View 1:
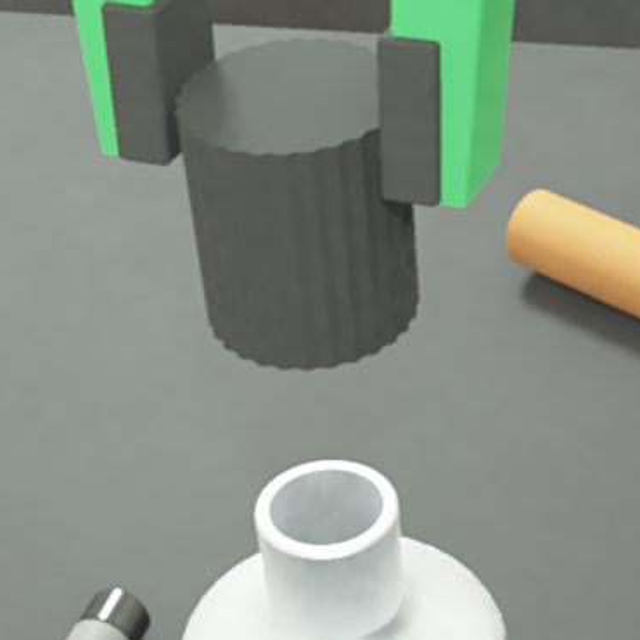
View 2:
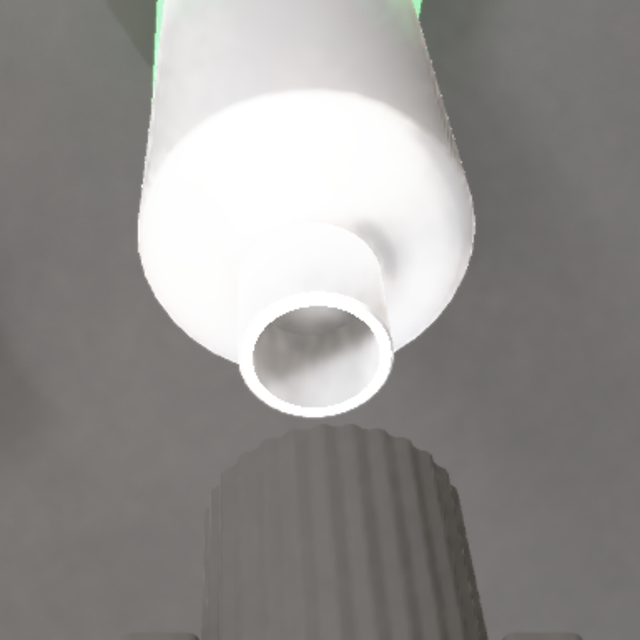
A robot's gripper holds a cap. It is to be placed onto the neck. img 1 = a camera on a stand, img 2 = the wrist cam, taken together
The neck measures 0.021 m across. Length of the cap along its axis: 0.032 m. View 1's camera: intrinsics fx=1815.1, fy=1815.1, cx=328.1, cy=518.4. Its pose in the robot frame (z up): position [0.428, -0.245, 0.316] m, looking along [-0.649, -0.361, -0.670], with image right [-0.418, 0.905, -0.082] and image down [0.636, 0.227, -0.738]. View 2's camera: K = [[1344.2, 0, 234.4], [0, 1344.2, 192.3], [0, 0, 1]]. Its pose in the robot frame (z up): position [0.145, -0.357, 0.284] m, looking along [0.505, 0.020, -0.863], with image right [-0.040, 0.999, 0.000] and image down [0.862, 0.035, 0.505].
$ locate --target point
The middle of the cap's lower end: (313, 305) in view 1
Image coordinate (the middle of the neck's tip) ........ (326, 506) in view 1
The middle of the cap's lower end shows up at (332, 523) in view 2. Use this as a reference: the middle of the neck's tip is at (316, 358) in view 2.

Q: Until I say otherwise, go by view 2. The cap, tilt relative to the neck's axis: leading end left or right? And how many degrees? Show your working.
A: Leading end at (332, 523)
10 mm back along its center line: (338, 591)
If it were straight, that would be at (338, 591)
The difference has a component of 0.0 px left
At about 9.55 px/mm, that's 0.0 / 9.55 = 0.0 mm
Its back end leans asin(0.0 / 10) = 0° that way
So: 0 degrees

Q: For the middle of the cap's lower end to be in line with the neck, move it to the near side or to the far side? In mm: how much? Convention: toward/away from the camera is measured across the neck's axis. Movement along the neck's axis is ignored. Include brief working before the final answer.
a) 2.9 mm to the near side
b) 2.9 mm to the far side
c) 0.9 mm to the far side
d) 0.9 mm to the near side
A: View 2: leading end at (332, 523), neck at (316, 358)
View 1: leading end at (313, 305), neck at (326, 506)
Let g be the gap along the axis, d the offset away from view 2's camera, and s the offset to the right in view 2
s ≈ 0.3 mm
In view 2 it looks 18.3 mm out along the axis: 0.61 g + 0.79 d = 18.3
In view 1 it looks 27.1 mm out along the axis: 0.75 g - 0.62 d - 0.24 s = 27.1
Solving: g = 33.8 mm, d = -2.9 mm
So: b

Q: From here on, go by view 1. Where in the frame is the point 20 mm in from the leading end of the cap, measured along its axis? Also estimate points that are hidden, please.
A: (299, 177)

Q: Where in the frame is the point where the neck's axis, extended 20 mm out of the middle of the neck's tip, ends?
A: (314, 399)

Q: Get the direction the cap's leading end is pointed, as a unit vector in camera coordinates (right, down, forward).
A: [0.08, 0.74, 0.67]

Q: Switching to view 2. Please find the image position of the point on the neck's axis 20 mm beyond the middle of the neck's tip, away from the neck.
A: (324, 458)

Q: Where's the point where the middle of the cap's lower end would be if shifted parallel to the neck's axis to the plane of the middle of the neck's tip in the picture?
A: (316, 340)

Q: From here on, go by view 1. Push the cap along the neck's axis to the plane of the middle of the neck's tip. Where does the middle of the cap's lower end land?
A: (333, 493)
